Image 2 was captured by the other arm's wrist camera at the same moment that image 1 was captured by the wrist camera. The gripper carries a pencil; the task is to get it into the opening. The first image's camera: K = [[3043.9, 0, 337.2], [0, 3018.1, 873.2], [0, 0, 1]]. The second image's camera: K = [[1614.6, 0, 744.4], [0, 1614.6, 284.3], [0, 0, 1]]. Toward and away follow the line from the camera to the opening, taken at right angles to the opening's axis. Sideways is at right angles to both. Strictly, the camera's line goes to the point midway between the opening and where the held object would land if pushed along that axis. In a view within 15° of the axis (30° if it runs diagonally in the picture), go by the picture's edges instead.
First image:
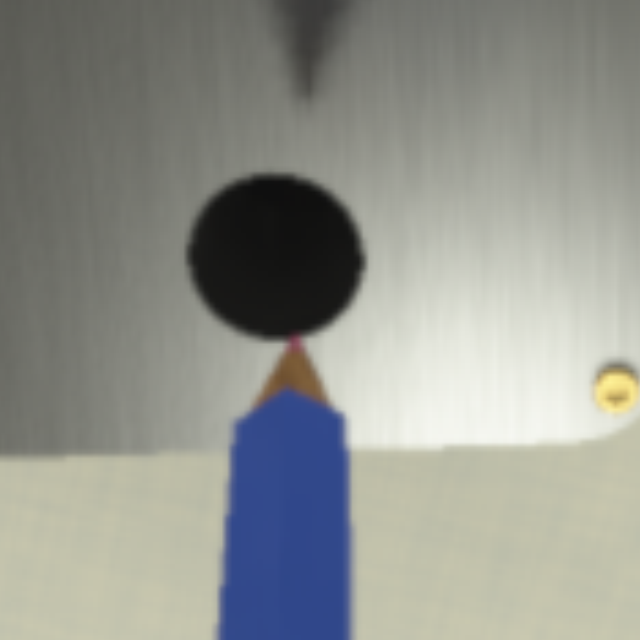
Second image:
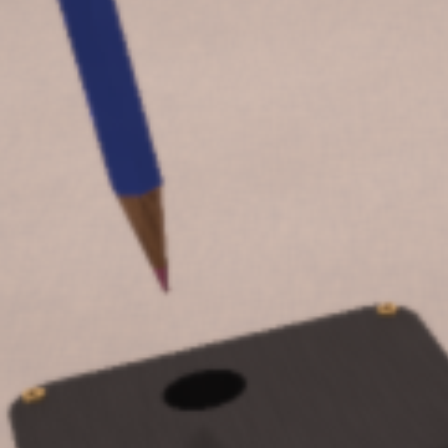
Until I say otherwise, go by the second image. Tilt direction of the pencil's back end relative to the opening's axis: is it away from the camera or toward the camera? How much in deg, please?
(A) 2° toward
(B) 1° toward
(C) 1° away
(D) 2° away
A
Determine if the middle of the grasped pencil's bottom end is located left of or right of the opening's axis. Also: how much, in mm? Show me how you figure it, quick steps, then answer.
Leading end at (166, 291), opening at (204, 389)
Gap along the axis ≈ 24.3 mm
Pushed straight in, it lands at (188, 397)
Its miss has a component of 17.8 px left
Scale that way ≈ 5.19 px/mm
Offset = 17.8 / 5.19 = 3.4 mm
=> Left, 3.4 mm
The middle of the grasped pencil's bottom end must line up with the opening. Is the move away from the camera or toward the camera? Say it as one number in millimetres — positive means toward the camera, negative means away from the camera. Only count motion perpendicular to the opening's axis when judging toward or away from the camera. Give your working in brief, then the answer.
The second image: leading end at (166, 291), opening at (204, 389)
The first image: leading end at (295, 341), opening at (276, 258)
Let g be the gap along the axis, d the offset away from the second image's camera, and s the offset to the right in the second image
s ≈ -3.4 mm
In the second image it looks 20.3 mm out along the axis: 0.88 g + 0.48 d = 20.3
In the first image it looks 6.5 mm out along the axis: 0.36 g + 0.92 d + 0.15 s = 6.5
Solving: g = 24.0 mm, d = -1.8 mm
=> -1.8
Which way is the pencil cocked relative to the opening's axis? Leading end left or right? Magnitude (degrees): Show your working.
Leading end at (166, 291)
50 mm back along its center line: (100, 52)
If it were straight, that would be at (116, 47)
The difference has a component of 16.6 px left
At about 5.86 px/mm, that's 16.6 / 5.86 = 2.8 mm
Its back end leans asin(2.8 / 50) = 3° that way, so its leading end points right
=> Right, 3°
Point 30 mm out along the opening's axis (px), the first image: (249, 386)
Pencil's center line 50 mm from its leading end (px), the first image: (287, 594)
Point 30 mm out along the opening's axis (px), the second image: (178, 258)
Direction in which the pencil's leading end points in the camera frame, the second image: [0.06, 0.87, 0.50]
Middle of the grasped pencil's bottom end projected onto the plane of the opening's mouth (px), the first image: (314, 240)
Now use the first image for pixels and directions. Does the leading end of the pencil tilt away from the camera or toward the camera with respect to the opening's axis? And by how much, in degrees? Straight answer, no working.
Away, 2°
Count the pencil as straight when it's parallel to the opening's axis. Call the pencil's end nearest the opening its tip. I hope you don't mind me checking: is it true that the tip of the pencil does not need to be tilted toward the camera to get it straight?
No
